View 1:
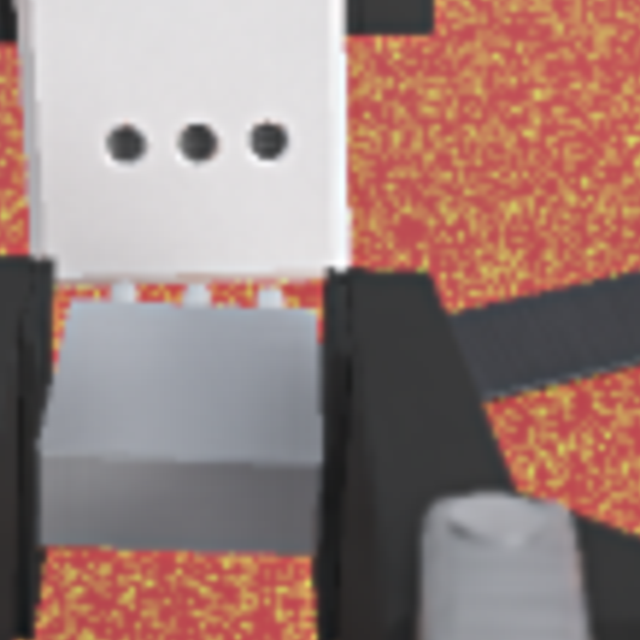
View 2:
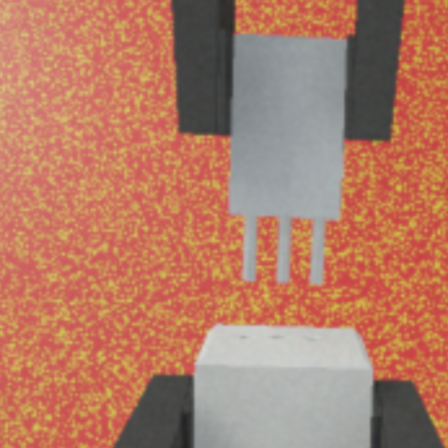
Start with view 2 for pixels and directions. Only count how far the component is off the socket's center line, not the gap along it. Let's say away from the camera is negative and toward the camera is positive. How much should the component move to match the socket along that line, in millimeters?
+9.0 mm
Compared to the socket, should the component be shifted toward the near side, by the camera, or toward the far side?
Toward the near side, 9.0 mm.
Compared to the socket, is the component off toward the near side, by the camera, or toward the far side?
Toward the far side, 9.0 mm.
